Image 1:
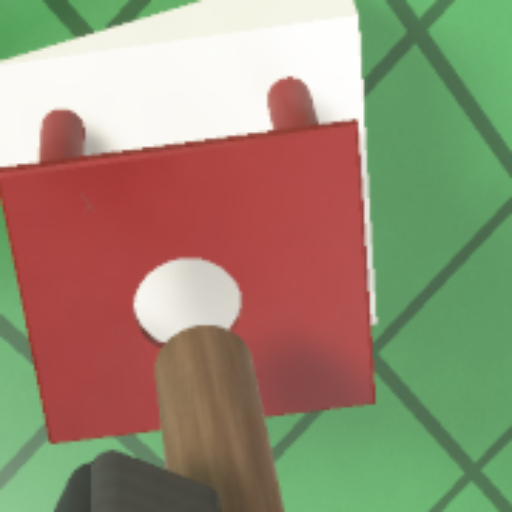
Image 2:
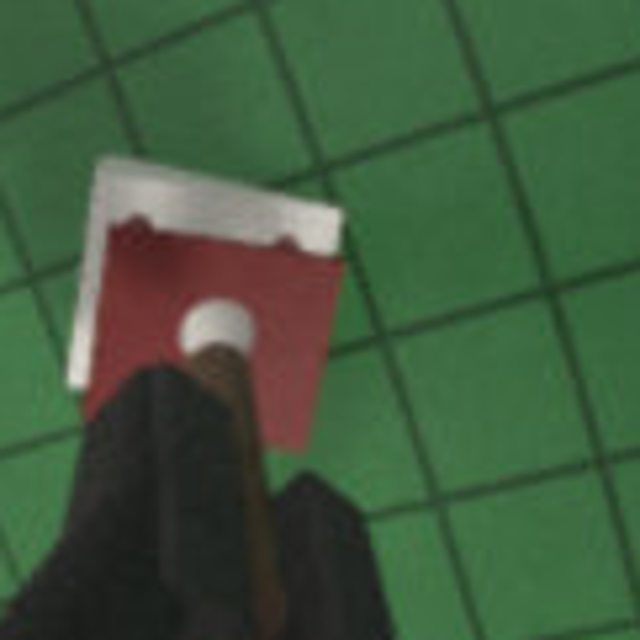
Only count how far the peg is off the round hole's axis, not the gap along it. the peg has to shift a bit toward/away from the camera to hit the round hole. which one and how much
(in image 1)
away, 0.9 mm

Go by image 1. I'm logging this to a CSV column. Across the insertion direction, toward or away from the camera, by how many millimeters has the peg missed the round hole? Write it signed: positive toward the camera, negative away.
0.9

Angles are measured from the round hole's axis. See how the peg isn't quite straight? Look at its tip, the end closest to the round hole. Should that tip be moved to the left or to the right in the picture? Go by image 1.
Right

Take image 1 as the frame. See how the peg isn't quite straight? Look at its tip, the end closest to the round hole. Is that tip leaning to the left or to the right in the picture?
Left

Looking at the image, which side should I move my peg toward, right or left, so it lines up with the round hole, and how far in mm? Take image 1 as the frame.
Left, 1.1 mm

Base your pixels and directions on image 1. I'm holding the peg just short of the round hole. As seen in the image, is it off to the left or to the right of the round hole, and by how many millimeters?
To the right, 1.1 mm

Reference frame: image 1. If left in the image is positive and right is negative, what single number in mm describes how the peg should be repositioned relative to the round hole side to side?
+1.1 mm
